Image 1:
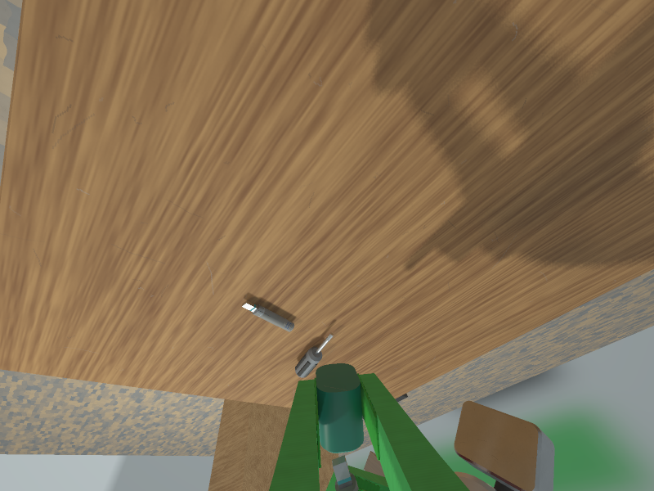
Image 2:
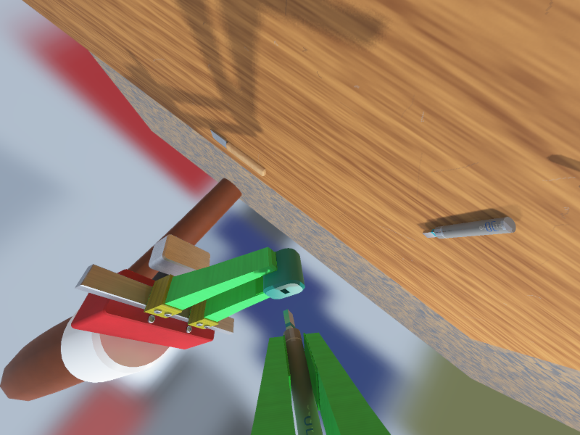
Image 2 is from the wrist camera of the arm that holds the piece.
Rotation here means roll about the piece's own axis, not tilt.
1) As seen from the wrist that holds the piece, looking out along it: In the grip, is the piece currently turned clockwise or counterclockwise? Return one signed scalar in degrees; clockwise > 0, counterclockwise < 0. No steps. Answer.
-28

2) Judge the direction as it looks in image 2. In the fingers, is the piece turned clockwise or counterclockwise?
Counterclockwise

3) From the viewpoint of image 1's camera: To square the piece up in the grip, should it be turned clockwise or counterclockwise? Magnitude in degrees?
Counterclockwise, 28°

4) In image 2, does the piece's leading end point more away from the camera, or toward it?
Away
